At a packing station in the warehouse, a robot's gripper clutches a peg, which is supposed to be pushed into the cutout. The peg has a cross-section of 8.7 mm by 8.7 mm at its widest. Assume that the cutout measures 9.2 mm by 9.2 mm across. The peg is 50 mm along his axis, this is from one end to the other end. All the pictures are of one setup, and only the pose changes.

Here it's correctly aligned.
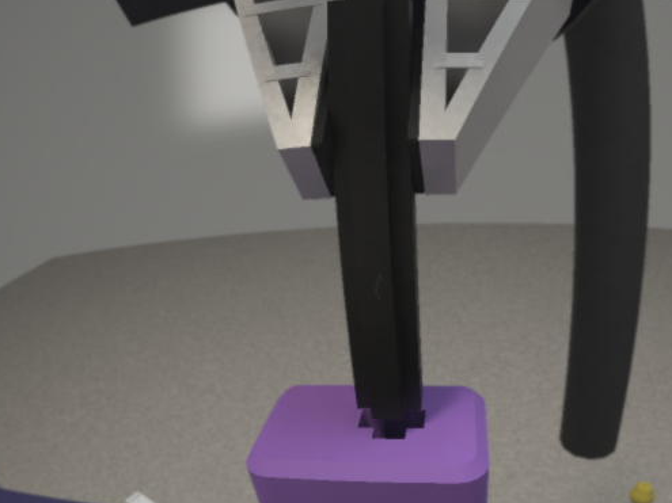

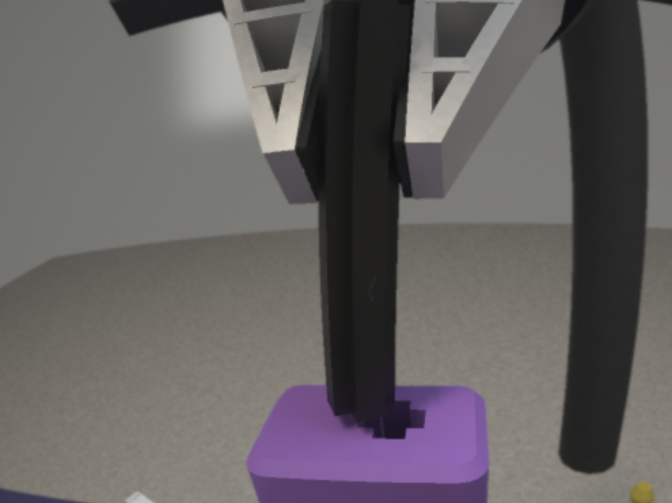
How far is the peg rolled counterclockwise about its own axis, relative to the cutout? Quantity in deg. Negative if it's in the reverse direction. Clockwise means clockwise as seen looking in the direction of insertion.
28
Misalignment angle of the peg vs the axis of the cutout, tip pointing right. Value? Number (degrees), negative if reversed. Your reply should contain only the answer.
-4

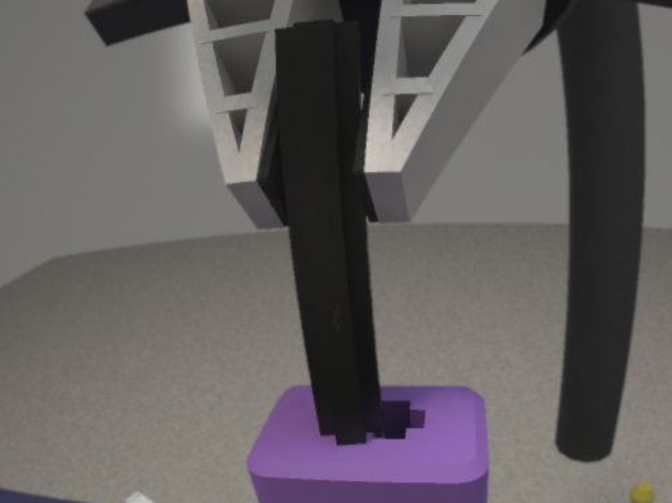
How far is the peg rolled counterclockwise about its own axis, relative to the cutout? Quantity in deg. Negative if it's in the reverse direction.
9
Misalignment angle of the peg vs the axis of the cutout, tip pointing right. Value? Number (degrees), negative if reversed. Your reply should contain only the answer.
0

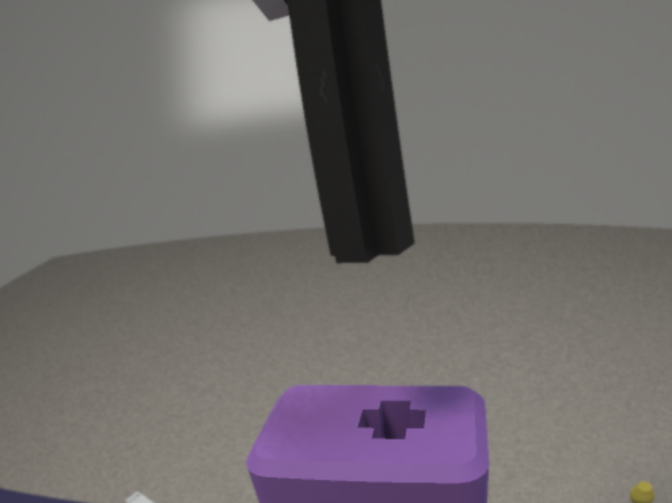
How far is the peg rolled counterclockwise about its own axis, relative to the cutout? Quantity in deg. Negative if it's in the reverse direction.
-21
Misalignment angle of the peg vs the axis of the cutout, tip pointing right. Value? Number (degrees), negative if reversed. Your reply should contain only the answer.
6

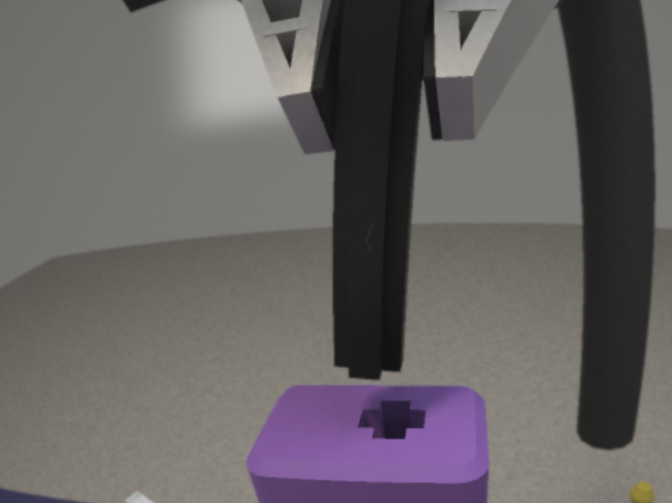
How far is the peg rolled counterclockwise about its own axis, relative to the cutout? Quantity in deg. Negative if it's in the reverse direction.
0
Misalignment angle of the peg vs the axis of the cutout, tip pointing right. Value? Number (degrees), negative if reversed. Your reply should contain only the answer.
-5

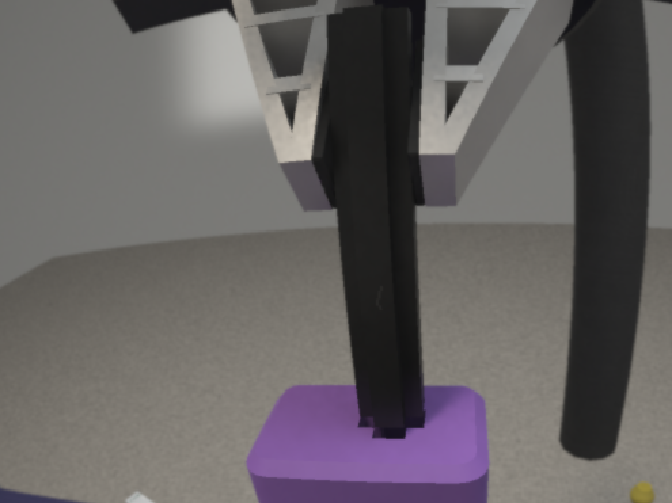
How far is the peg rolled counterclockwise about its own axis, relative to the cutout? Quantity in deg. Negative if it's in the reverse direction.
0
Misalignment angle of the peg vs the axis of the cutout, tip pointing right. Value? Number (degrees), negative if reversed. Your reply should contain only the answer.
0

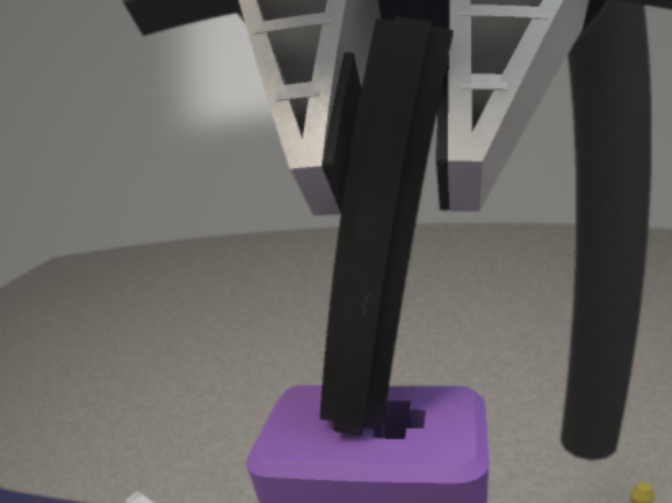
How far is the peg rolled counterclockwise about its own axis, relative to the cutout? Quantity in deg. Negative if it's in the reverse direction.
1
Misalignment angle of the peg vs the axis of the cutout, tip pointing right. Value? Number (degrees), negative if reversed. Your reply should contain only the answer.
-12

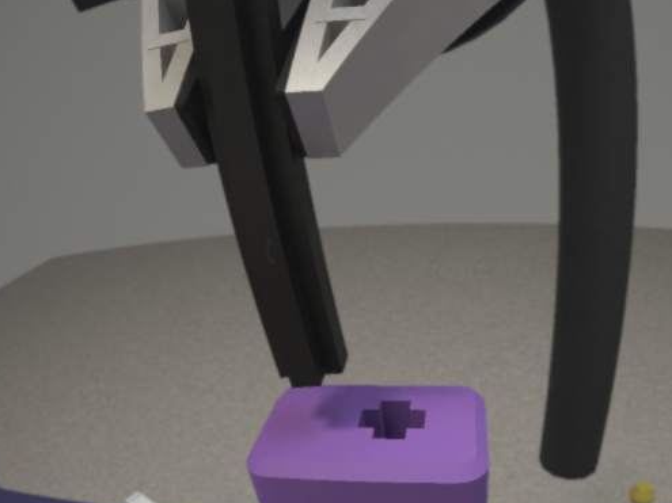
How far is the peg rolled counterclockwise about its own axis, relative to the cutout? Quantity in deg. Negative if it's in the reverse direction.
0
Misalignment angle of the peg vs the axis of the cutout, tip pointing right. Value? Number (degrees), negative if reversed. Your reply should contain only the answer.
6
